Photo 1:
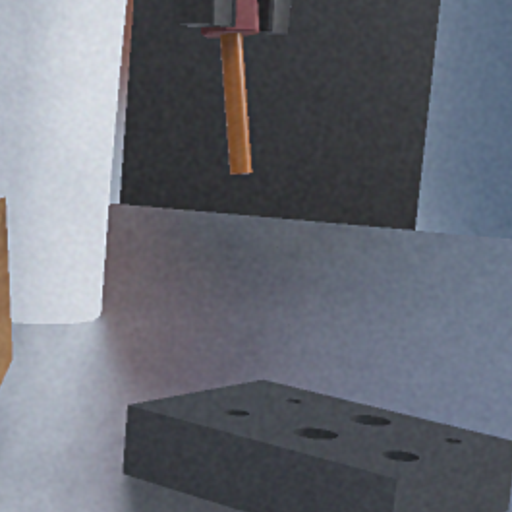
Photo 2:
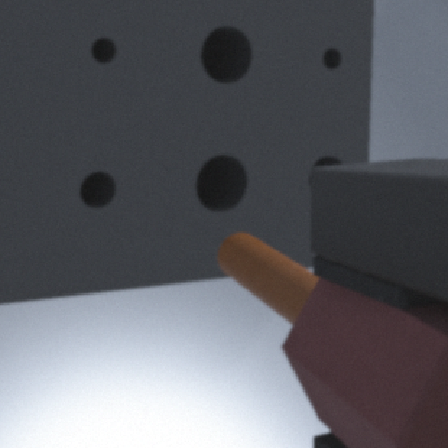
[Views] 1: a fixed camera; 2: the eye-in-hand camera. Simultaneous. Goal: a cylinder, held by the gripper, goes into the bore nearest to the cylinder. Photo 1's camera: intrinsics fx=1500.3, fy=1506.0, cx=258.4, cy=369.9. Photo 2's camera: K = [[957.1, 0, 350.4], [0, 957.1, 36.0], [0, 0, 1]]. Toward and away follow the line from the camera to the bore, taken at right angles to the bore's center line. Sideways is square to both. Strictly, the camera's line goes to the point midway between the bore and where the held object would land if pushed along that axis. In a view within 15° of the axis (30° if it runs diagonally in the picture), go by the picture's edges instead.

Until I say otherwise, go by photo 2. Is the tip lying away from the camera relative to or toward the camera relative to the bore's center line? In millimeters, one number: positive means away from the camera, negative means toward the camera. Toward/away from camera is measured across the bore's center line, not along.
-6.6
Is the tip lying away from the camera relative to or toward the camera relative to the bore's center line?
Toward
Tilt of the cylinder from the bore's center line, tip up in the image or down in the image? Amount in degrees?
Up, 5°
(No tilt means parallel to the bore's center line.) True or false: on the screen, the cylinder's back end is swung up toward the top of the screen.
False
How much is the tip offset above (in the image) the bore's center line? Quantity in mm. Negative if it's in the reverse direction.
-2.4
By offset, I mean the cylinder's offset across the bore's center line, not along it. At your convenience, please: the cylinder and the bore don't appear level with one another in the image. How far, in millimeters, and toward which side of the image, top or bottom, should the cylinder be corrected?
Toward the top, 2.4 mm
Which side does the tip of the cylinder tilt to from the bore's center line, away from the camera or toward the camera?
Away
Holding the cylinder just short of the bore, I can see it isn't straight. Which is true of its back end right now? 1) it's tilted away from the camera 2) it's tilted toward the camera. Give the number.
2
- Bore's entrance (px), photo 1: [236, 412]
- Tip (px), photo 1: [240, 173]
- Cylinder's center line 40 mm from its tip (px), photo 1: [231, 48]
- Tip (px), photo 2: [239, 254]
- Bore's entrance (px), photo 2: [98, 189]
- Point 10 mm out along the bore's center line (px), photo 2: [115, 195]
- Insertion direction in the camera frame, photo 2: [-0.59, 0.00, 0.81]
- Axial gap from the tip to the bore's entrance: 78.3 mm
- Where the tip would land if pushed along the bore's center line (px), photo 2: [68, 190]
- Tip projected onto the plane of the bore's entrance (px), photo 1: [220, 408]
